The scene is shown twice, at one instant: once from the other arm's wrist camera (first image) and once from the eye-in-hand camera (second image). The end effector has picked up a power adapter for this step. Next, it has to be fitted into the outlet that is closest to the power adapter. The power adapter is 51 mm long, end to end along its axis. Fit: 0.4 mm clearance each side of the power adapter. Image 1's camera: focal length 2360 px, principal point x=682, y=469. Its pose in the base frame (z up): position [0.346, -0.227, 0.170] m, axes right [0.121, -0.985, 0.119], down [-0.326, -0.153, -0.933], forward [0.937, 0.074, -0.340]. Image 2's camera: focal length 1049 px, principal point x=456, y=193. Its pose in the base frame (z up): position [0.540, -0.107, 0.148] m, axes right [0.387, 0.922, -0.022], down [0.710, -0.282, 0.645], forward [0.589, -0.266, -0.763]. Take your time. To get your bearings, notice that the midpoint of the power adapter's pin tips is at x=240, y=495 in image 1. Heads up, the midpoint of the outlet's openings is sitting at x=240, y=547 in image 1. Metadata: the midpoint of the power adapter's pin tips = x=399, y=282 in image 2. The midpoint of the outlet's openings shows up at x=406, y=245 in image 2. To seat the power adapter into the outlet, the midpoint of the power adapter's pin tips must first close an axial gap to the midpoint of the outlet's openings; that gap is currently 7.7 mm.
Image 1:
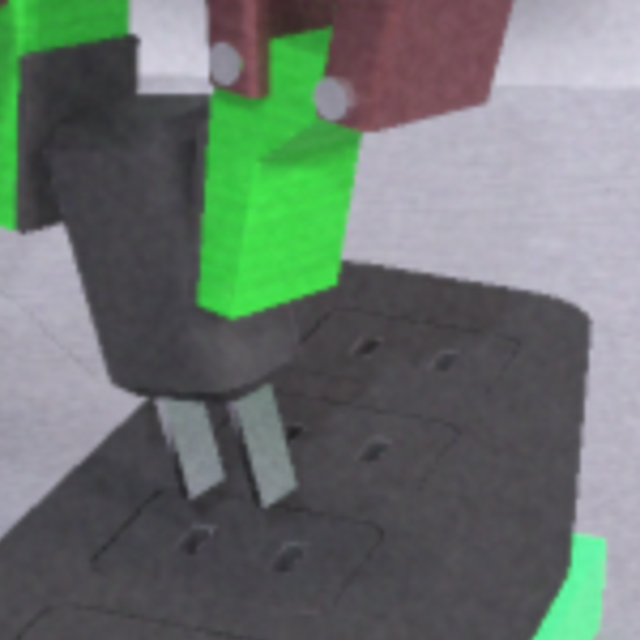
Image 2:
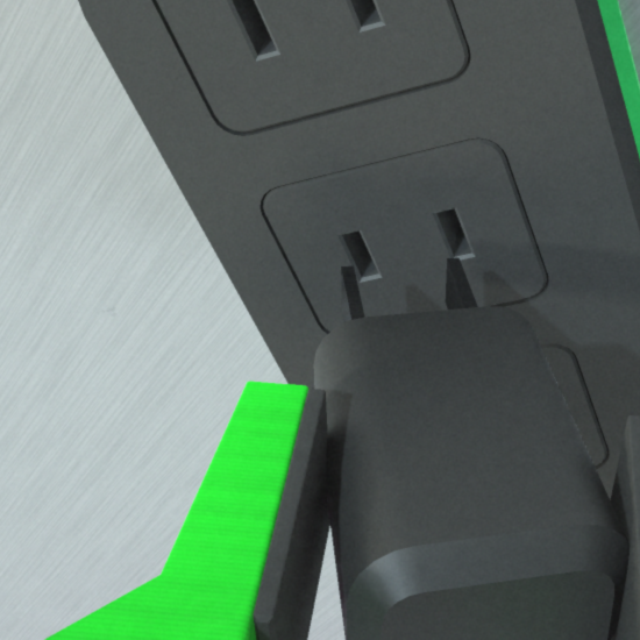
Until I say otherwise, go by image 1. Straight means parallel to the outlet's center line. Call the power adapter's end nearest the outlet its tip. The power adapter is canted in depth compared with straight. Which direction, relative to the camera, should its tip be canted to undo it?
Away from the camera

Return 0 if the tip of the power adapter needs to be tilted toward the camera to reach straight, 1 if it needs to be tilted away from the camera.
1

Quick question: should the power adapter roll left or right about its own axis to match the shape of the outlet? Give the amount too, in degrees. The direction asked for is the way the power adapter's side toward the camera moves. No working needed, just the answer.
21 degrees right

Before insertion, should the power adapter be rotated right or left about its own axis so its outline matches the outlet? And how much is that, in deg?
21 degrees right

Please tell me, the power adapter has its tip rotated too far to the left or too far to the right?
Too far to the right.

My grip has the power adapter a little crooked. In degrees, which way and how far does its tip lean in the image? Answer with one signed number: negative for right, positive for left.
-15°
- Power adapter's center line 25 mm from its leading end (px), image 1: x=190, y=311
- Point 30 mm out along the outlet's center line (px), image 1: x=243, y=333
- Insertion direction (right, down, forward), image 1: [-0.10, 0.89, 0.44]
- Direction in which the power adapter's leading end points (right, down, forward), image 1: [0.17, 0.91, 0.39]
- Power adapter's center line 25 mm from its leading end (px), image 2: x=438, y=419
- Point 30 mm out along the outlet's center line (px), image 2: x=378, y=420
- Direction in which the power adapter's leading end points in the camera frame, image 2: [-0.20, -0.48, 0.86]
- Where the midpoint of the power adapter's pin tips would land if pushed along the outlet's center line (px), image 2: x=406, y=244
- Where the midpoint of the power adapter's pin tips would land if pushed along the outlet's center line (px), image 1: x=239, y=548

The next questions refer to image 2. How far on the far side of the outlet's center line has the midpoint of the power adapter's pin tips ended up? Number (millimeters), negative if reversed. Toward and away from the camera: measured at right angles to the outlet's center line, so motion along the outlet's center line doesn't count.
-0.2

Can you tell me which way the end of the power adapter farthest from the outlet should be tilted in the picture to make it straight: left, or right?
Left
